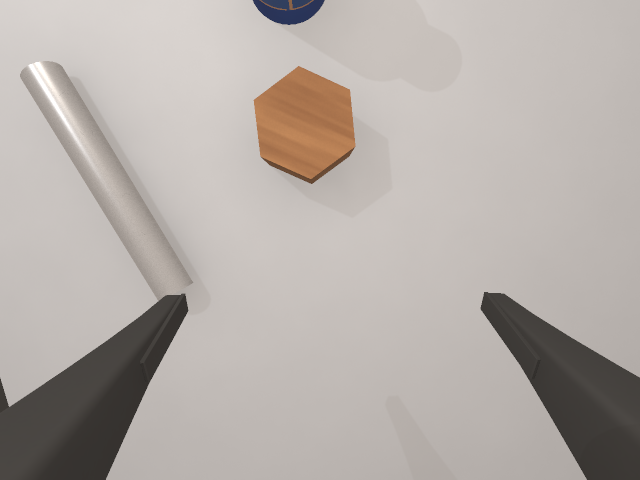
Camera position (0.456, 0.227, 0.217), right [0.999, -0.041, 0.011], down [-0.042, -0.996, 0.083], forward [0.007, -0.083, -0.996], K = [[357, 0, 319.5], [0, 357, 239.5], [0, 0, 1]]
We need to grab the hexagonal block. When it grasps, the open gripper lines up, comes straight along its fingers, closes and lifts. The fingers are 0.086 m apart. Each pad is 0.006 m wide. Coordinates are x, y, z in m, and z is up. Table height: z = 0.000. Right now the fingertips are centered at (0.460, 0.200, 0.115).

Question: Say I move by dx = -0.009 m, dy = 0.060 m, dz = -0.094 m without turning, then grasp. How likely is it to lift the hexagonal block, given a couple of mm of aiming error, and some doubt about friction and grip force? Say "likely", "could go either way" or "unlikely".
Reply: likely

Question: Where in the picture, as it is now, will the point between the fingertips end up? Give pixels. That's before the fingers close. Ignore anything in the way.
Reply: (304, 148)

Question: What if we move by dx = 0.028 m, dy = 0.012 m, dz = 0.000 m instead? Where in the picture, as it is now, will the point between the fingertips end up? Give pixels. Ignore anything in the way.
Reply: (431, 254)

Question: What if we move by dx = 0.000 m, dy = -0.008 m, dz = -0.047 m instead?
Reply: (329, 290)
